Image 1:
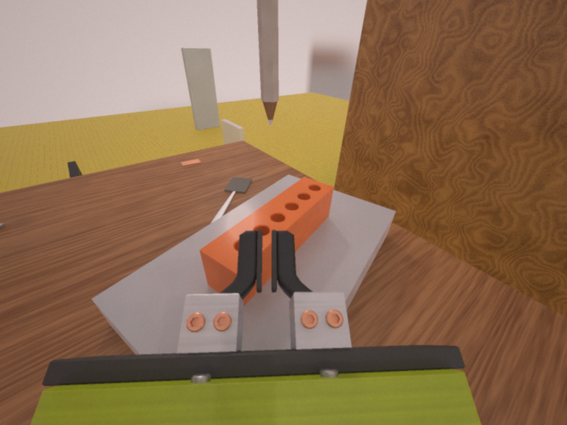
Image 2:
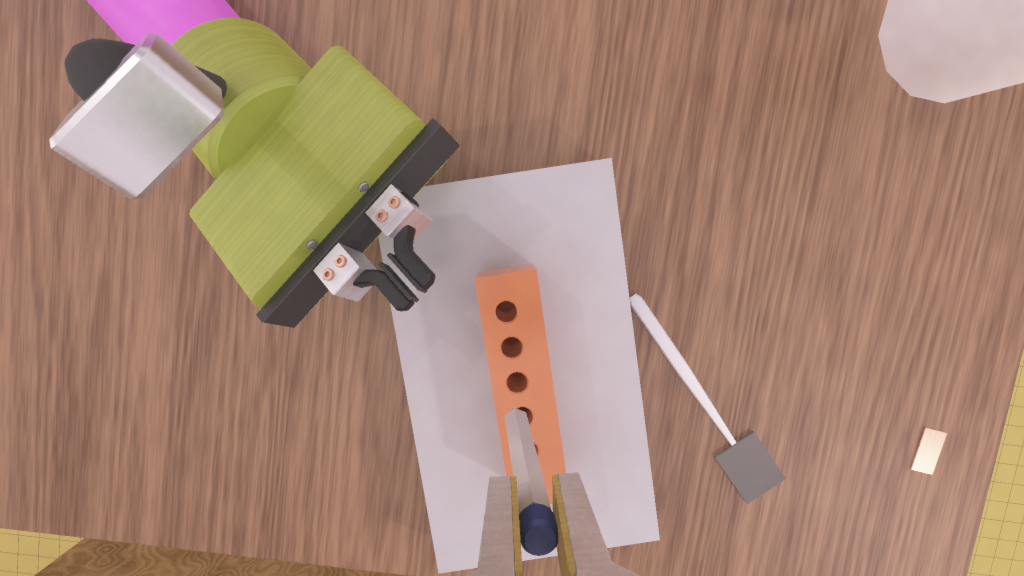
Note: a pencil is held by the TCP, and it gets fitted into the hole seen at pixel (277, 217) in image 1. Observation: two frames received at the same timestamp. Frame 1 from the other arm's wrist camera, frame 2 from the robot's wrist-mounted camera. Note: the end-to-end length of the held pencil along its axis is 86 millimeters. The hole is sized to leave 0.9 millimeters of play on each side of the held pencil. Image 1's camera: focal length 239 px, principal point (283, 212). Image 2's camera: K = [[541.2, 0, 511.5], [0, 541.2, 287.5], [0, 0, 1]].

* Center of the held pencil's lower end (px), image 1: (270, 125)
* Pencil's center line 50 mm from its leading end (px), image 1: (267, 3)
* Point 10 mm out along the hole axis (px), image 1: (278, 205)
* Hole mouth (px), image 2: (517, 382)
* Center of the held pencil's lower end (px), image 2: (513, 408)
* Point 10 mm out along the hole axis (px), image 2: (517, 388)
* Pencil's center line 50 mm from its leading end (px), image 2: (525, 467)
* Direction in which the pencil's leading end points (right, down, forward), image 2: [-0.07, -0.13, 0.99]
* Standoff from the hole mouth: 69 mm
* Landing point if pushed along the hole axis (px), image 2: (511, 363)
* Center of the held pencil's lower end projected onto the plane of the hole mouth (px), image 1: (270, 225)
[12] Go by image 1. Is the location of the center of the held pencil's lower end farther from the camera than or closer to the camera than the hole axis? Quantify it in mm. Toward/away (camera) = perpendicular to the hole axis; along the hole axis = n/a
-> Closer, 10 mm
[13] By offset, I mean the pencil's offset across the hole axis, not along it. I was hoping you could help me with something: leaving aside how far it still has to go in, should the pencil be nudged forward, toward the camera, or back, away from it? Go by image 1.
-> back
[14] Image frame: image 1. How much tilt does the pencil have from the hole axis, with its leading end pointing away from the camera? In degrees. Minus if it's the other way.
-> -3
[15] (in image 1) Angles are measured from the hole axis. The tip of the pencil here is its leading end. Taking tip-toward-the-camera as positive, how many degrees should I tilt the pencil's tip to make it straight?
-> -3 degrees
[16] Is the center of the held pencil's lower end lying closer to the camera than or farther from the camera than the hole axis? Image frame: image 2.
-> Closer
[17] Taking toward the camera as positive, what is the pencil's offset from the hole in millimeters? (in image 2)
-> 11 mm
